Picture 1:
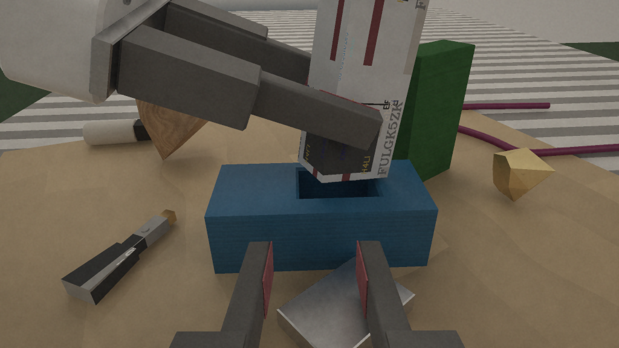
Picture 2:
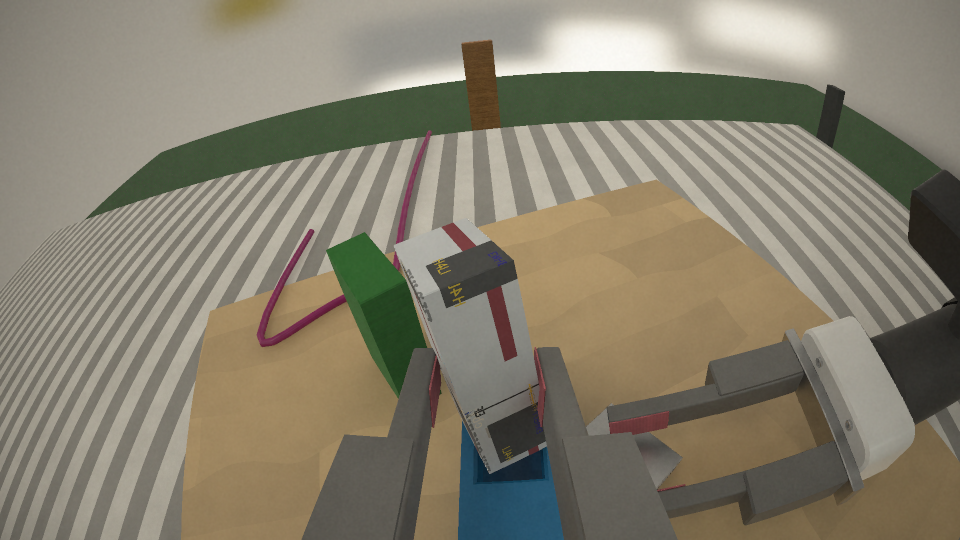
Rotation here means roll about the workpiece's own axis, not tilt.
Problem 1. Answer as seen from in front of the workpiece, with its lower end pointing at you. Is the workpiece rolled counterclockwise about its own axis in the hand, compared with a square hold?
No
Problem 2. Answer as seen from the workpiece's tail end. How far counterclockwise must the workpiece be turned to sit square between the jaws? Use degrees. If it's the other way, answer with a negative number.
-22
